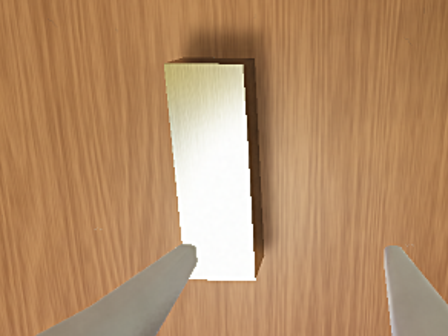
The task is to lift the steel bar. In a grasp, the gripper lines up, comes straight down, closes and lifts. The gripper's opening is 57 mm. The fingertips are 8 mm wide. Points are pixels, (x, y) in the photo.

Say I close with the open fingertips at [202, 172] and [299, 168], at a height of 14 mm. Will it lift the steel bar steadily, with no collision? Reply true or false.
false
